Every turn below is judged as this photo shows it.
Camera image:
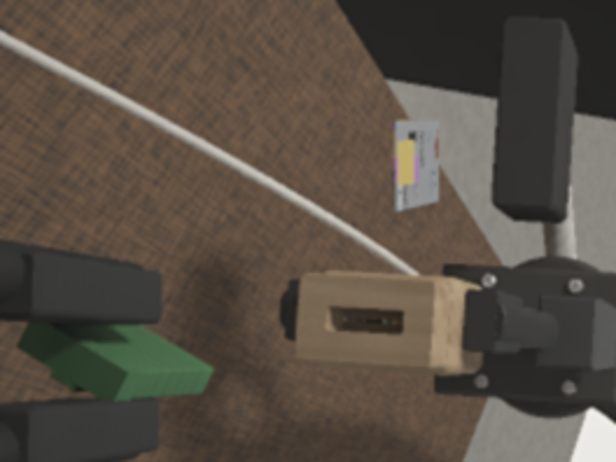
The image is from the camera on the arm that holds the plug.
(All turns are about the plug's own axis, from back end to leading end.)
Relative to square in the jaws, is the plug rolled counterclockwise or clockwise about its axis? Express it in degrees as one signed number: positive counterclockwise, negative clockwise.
-28
